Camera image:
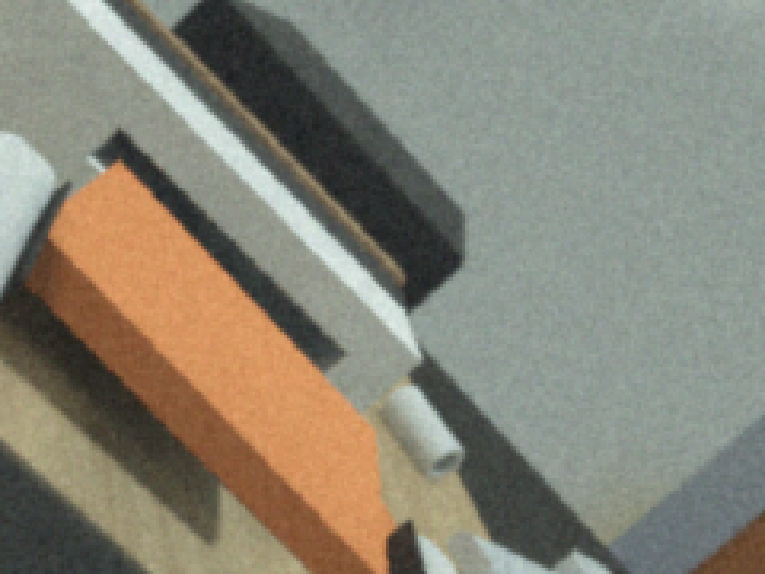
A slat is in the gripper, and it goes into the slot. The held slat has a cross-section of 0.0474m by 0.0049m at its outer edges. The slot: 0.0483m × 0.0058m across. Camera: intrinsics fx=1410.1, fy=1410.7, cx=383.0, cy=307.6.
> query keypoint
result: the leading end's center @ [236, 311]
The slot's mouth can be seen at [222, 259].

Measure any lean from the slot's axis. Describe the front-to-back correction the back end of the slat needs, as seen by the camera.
Leaning away from the camera
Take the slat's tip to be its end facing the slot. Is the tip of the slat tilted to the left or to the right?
The tip is tilted to the right.
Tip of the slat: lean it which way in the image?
Left
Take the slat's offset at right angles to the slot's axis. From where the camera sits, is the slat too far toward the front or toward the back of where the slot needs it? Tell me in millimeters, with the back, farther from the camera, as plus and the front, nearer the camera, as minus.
-2 mm
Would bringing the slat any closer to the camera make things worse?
Yes
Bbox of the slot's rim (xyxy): [90, 129, 346, 380]
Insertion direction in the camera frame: [-0.10, -0.31, 0.95]
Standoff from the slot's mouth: 32 mm
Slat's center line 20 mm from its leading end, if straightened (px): [236, 366]
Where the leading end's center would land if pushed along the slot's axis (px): [236, 243]
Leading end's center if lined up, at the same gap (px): [220, 329]
